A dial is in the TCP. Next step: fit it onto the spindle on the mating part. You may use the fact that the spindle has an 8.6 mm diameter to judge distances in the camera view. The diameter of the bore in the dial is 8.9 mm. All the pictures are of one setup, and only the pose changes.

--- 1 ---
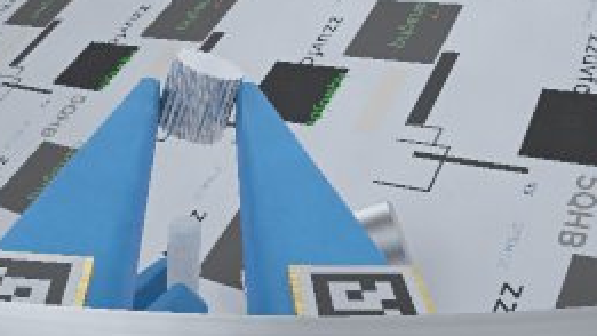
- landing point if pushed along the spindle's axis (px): x=184, y=218

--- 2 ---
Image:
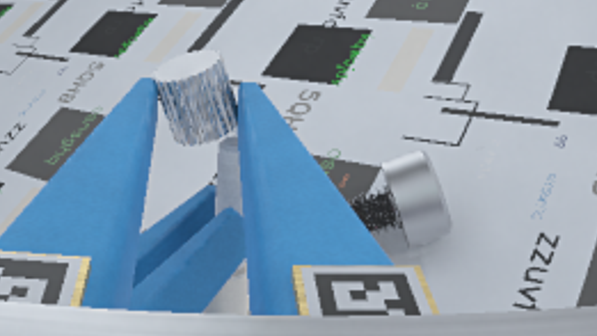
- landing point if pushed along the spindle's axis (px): x=207, y=139

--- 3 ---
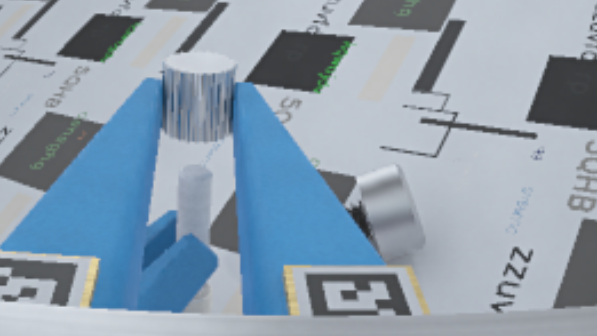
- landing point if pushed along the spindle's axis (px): x=195, y=169

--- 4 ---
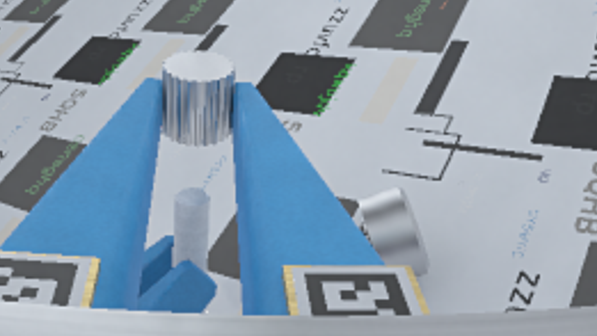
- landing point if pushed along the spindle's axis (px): x=195, y=176

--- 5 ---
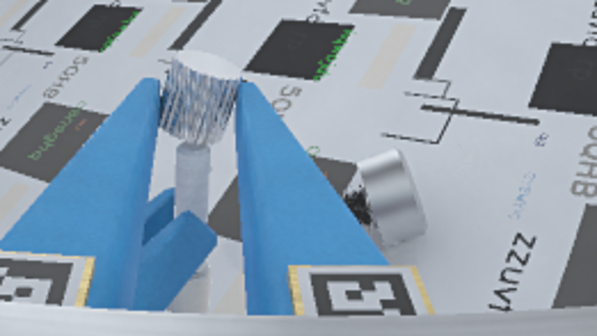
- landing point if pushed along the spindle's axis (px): x=188, y=143

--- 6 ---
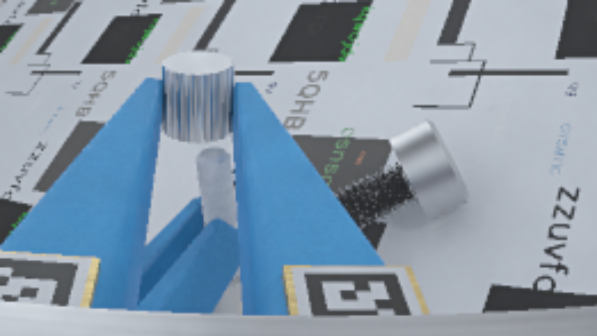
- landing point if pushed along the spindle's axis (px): x=200, y=150

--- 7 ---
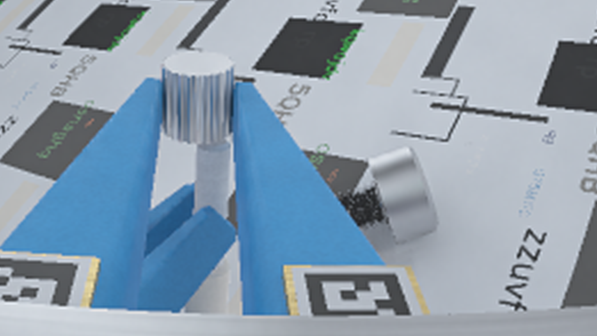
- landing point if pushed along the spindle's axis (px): x=197, y=140

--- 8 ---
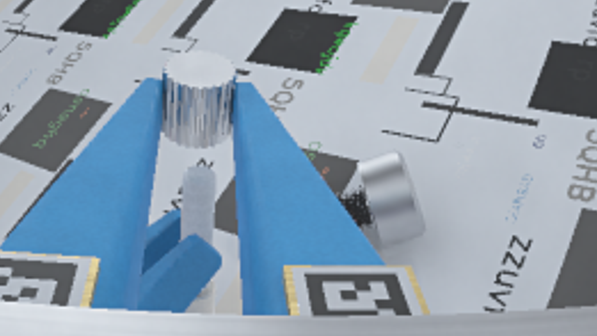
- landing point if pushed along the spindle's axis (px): x=194, y=169
